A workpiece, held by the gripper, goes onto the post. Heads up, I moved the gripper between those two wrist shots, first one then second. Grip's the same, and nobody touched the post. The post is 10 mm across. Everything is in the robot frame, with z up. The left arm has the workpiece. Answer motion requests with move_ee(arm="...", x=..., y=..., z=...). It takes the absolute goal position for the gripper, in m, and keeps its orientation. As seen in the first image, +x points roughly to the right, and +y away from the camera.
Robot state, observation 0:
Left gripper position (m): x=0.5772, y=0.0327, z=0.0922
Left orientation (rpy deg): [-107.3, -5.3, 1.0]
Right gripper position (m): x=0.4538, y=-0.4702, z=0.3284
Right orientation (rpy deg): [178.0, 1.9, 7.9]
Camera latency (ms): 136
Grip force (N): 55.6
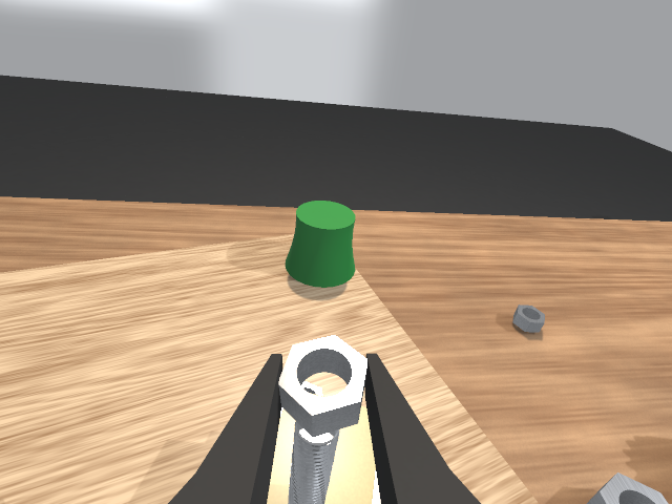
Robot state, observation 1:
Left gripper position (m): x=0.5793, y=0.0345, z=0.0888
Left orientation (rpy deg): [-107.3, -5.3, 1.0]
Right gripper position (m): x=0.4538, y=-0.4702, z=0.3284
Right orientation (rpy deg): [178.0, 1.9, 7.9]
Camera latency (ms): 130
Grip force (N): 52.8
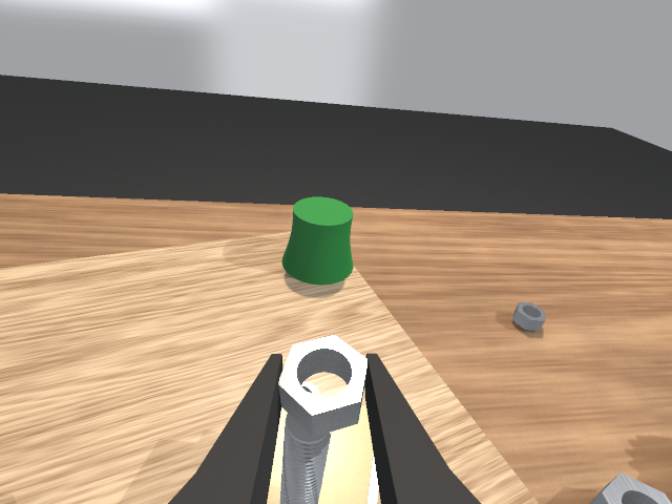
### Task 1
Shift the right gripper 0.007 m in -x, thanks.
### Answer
move_ee(arm="right", x=0.4468, y=-0.4702, z=0.3284)
